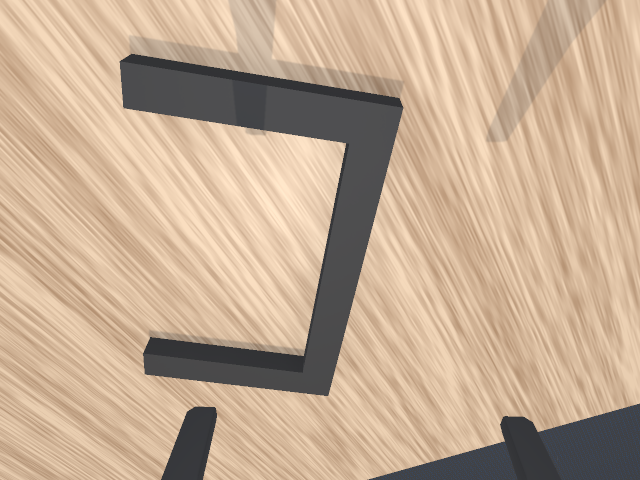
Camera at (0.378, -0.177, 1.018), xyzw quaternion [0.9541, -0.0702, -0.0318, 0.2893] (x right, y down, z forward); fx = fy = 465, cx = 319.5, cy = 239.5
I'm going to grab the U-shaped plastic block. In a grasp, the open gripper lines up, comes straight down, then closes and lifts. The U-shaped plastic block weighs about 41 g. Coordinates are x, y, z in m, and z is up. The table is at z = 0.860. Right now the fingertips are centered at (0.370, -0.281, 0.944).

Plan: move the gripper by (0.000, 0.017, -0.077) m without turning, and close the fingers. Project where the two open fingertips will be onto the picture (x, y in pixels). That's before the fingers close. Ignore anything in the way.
(245, 206) and (441, 211)

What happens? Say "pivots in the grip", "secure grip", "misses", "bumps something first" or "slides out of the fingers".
secure grip
